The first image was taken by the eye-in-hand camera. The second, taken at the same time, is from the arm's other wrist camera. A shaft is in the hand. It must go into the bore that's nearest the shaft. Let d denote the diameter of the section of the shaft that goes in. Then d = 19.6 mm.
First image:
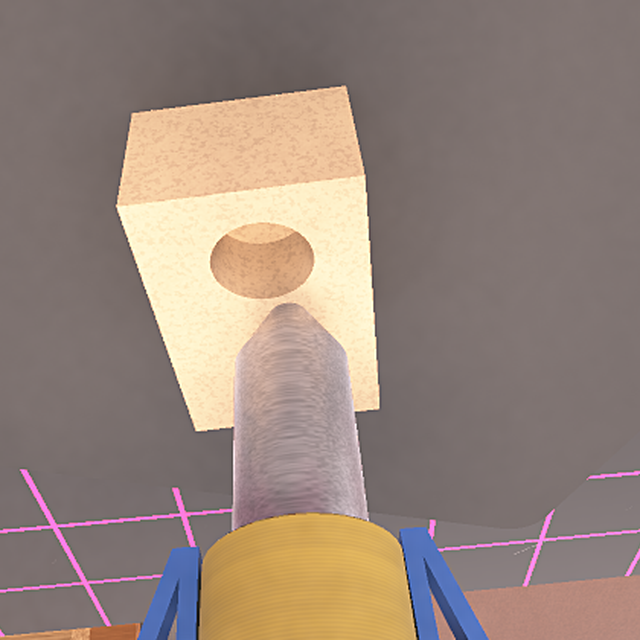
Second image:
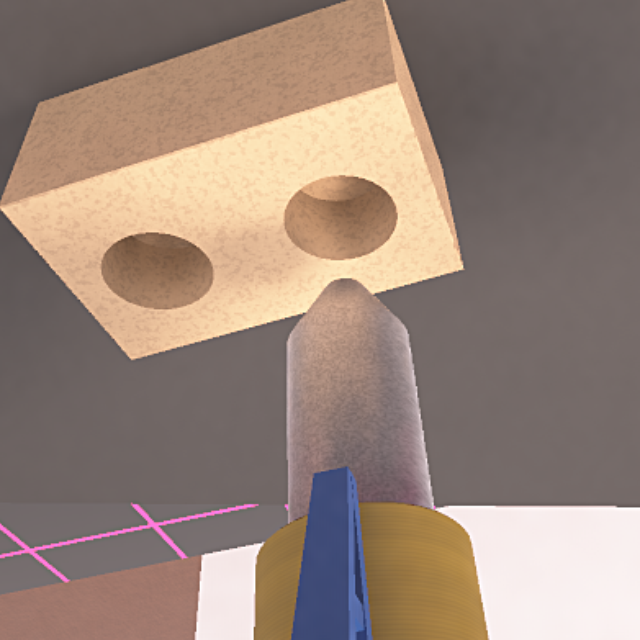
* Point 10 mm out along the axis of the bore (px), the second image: (343, 258)
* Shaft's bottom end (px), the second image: (344, 292)
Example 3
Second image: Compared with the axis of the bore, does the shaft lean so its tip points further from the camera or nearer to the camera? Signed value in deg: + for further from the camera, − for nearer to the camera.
1
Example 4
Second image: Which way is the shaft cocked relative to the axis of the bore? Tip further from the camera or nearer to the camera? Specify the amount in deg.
1° further
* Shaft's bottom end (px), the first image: (288, 316)
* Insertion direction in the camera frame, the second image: [-0.08, -0.68, 0.72]
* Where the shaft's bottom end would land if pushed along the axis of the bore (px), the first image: (284, 265)
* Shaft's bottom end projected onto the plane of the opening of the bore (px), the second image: (340, 237)
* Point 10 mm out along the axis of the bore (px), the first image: (264, 299)
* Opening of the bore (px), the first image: (262, 262)
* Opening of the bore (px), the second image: (340, 219)
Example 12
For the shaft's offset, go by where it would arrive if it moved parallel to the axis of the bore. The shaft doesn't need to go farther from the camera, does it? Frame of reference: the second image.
No, it doesn't.
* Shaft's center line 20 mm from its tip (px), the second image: (351, 387)
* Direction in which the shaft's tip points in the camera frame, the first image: [-0.07, -0.68, 0.73]
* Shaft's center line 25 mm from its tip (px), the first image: (295, 429)
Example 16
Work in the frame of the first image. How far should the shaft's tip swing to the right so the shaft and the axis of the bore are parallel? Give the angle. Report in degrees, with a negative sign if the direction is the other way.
-1
